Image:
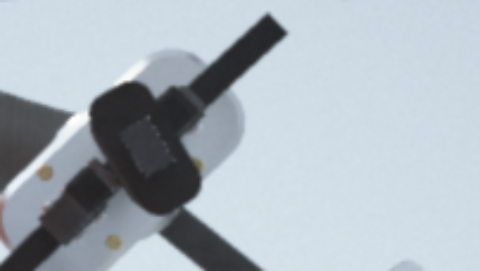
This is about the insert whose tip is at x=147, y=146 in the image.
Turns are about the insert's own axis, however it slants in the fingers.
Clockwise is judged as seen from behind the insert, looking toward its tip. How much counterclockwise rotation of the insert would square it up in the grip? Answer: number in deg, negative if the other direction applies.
-13

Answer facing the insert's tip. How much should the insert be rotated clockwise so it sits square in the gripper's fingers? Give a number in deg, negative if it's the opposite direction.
-13
